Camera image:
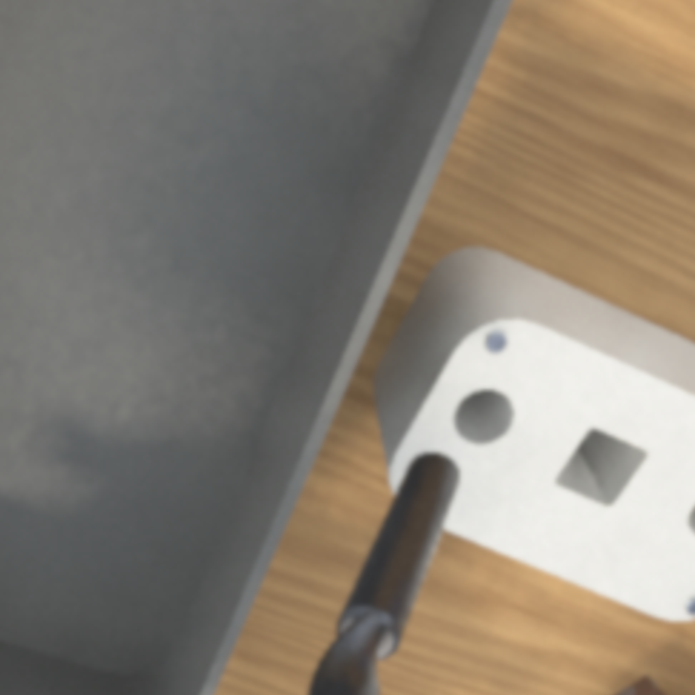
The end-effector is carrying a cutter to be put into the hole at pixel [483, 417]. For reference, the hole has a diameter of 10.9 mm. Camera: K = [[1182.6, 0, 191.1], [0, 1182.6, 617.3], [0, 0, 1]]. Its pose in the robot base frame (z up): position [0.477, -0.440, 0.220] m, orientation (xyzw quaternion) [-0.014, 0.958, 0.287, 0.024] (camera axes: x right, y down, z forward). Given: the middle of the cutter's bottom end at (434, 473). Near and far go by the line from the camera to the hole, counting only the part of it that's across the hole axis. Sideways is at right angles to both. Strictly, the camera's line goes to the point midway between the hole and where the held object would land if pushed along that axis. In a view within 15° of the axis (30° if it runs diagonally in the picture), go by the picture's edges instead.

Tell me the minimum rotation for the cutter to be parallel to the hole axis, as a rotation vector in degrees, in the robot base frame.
[4, -17, 0]
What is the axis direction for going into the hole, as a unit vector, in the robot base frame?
[0.00, 0.00, -1.00]
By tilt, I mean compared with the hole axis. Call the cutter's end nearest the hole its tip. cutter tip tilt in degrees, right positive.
17
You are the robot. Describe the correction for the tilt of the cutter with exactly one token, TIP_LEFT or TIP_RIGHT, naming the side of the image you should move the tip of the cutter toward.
TIP_LEFT
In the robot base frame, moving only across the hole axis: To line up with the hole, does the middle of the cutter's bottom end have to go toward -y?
Yes
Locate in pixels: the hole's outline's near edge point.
(475, 390)
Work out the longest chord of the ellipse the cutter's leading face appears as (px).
44
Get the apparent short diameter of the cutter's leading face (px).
38
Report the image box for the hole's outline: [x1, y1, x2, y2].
[453, 388, 514, 444]
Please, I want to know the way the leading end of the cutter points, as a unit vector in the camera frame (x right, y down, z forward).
[0.35, -0.56, 0.75]
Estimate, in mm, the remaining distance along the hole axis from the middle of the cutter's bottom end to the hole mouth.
21.8 mm
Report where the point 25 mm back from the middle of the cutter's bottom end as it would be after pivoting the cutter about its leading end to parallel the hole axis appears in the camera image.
(454, 548)
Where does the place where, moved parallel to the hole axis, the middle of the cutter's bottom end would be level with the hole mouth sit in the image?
(420, 419)
